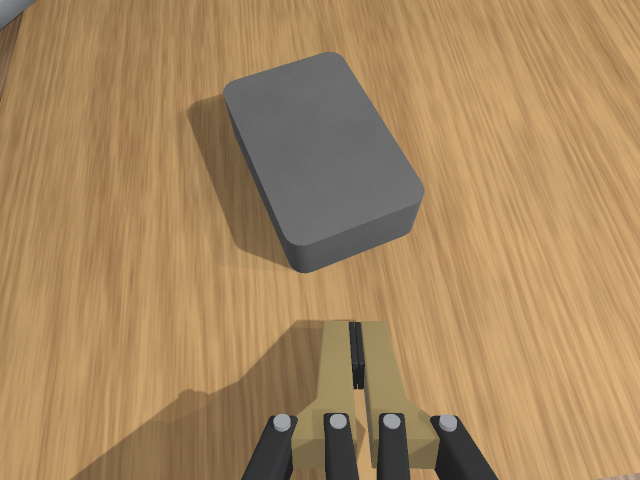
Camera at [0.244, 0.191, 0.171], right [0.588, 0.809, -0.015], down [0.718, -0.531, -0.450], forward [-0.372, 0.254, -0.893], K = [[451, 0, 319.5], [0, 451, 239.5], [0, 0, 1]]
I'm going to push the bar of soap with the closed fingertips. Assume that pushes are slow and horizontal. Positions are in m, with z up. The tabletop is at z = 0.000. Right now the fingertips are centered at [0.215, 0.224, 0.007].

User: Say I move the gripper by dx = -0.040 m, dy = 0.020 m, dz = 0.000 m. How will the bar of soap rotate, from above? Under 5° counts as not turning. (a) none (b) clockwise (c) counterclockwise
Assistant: a

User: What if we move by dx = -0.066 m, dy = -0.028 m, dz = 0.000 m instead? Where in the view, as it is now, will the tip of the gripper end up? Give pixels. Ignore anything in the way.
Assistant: [199, 244]

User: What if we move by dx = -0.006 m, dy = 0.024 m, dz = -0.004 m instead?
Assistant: [393, 289]
